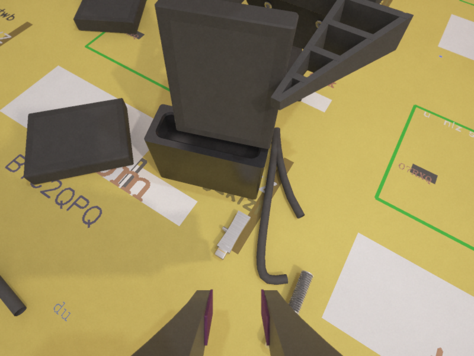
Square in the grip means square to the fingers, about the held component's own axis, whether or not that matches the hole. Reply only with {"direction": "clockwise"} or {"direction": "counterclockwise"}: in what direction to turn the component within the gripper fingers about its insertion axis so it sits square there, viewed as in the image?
{"direction": "clockwise"}

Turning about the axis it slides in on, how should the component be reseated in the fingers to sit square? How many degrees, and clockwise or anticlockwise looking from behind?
22 degrees clockwise

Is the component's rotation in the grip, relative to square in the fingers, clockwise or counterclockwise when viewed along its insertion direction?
Counterclockwise

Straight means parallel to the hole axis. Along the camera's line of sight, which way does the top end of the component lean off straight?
Away from the camera

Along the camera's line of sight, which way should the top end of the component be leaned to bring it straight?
Toward the camera

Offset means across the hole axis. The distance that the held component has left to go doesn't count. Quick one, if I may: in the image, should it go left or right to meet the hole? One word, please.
left

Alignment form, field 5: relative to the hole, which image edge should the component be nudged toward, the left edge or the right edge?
Left edge
